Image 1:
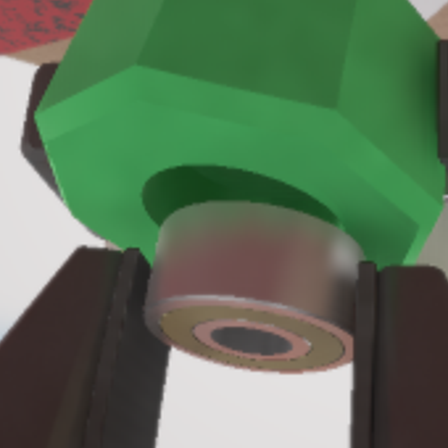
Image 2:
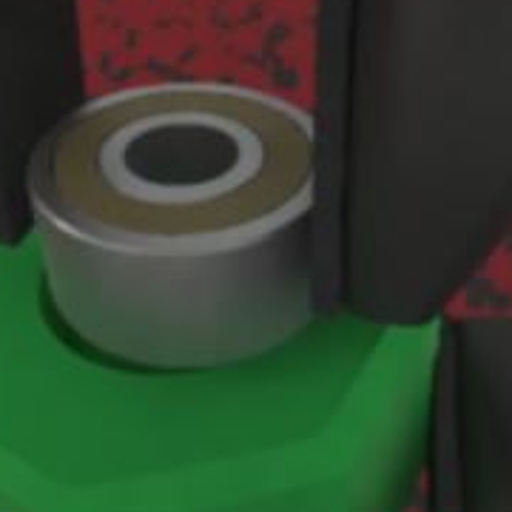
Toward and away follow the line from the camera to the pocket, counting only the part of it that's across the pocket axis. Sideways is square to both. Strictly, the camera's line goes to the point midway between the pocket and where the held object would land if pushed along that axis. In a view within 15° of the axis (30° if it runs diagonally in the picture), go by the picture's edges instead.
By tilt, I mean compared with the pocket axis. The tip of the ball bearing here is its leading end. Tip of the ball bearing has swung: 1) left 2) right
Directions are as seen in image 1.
1
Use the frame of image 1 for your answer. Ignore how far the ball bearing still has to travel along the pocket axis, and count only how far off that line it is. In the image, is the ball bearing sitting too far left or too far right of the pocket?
Right
